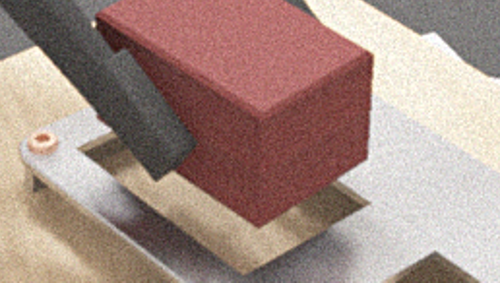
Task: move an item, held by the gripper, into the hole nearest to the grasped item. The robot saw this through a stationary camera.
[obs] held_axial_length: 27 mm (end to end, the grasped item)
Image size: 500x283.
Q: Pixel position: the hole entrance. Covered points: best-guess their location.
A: x=222, y=175
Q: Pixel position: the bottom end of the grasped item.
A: x=230, y=143
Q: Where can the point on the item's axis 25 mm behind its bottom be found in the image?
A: x=233, y=40
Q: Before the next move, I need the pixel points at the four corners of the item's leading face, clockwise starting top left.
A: x=102, y=123, x=206, y=66, x=361, y=163, x=258, y=228
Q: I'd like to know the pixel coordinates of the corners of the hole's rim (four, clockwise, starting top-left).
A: x=74, y=148, x=203, y=87, x=372, y=203, x=243, y=275
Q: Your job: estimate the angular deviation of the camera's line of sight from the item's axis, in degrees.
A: 52°
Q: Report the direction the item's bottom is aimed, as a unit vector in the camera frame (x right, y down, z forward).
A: [-0.04, 0.88, 0.48]
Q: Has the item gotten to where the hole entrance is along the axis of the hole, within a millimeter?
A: No
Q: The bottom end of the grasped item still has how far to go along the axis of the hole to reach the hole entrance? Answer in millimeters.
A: 8.9 mm
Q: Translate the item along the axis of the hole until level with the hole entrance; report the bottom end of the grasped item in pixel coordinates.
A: x=228, y=179
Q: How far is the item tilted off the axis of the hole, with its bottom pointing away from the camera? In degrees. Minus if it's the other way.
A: 2
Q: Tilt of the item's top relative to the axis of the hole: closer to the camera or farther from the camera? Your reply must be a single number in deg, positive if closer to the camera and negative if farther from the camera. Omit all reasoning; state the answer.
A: 2
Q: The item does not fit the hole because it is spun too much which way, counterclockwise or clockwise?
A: counterclockwise
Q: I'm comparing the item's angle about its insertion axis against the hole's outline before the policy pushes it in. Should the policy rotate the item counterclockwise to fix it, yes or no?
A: No.
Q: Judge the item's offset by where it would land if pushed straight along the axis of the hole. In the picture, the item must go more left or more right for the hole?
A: More left
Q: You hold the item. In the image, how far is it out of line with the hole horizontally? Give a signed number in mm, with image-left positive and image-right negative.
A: -1.3 mm
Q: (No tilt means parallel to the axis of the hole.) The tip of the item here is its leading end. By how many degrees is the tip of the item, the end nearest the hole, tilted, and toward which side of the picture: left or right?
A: 2° to the right
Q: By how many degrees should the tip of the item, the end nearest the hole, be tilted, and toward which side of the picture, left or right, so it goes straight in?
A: 2° to the left
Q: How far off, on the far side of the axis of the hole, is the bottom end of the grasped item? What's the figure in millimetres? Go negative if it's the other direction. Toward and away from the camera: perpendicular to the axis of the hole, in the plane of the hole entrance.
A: -1.1
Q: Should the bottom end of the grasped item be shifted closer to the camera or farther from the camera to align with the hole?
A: Farther
